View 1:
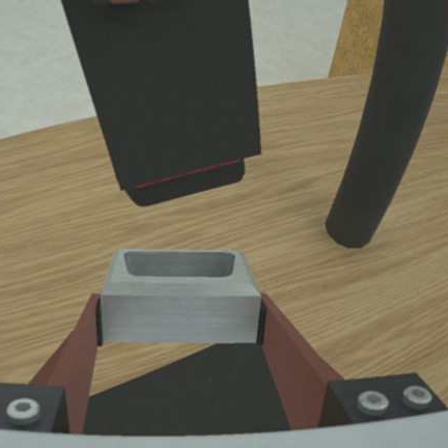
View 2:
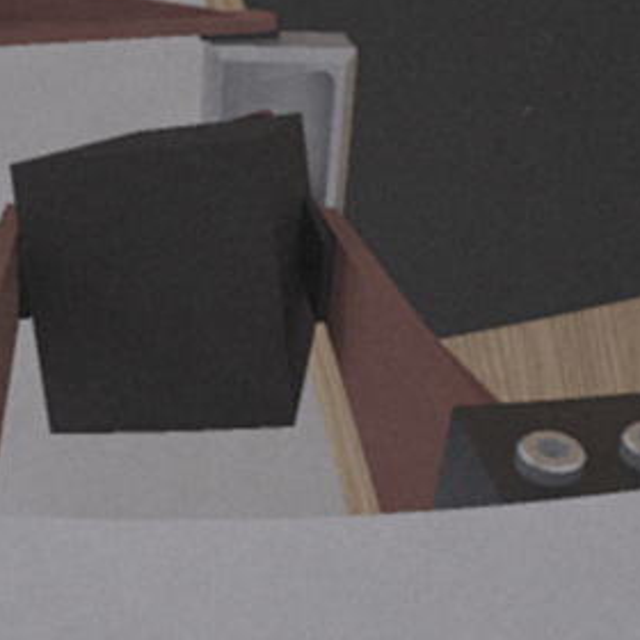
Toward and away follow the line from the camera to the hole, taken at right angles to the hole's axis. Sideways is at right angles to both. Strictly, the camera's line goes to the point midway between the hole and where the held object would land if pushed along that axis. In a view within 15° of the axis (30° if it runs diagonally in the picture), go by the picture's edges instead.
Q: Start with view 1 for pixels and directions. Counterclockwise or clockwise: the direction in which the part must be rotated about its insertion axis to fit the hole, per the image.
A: clockwise
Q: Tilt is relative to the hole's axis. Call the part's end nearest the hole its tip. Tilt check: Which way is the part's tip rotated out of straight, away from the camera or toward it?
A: The tip is rotated 17° away from the camera.
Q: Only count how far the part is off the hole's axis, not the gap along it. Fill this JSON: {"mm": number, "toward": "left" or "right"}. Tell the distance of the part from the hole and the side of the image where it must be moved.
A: {"mm": 1, "toward": "left"}
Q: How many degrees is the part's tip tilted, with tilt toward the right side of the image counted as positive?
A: 10°
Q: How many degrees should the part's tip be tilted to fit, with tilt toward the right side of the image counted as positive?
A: -10°
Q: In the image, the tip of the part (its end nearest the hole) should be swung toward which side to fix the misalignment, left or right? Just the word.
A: left
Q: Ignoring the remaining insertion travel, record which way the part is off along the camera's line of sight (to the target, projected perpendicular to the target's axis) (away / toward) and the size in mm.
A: Toward, 12 mm
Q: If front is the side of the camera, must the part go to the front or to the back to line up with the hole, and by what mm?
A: To the back, 12 mm.
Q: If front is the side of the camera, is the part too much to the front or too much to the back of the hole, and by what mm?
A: Too much to the front, 12 mm.
